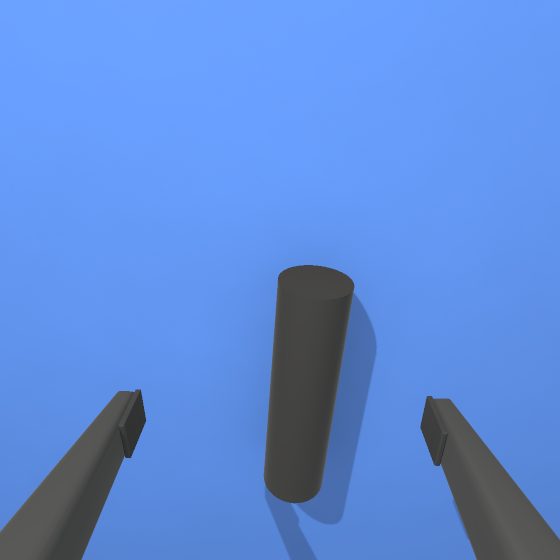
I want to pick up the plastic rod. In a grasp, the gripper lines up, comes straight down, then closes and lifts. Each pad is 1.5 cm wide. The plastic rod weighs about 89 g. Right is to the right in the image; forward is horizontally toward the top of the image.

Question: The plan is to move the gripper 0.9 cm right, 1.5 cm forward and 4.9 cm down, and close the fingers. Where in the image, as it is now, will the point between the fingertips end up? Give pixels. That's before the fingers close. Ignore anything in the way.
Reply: (304, 302)

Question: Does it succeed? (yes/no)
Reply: yes
